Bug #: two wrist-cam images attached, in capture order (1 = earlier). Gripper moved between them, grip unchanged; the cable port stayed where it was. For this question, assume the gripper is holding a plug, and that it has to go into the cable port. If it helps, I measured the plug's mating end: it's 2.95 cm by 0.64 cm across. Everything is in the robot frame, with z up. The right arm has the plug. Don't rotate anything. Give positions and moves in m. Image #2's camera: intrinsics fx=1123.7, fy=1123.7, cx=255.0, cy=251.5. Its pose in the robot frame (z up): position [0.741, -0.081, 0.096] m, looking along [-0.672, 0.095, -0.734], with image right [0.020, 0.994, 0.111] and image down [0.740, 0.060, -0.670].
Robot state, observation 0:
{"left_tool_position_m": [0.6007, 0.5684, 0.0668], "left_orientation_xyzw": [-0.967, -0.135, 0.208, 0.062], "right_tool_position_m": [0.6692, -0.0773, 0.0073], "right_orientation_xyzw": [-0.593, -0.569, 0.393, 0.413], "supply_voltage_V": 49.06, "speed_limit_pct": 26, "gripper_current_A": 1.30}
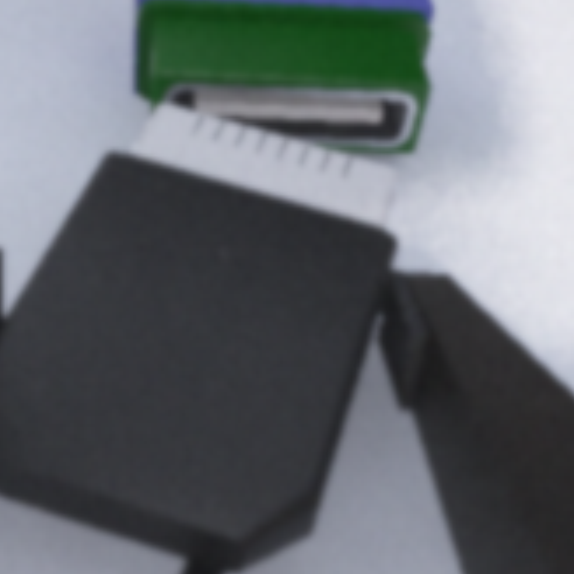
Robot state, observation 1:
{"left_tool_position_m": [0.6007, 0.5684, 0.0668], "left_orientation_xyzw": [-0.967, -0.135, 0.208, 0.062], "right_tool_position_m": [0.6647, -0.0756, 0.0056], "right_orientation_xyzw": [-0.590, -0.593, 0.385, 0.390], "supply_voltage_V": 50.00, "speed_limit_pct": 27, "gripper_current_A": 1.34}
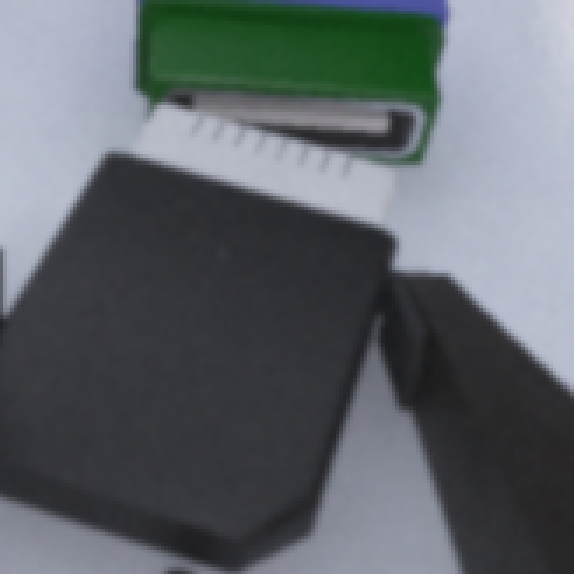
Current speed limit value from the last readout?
27%
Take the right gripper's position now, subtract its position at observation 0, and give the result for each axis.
[-0.0045, 0.0017, -0.0017]
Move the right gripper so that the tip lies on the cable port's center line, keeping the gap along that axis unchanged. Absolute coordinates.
[0.6647, -0.0733, 0.0057]
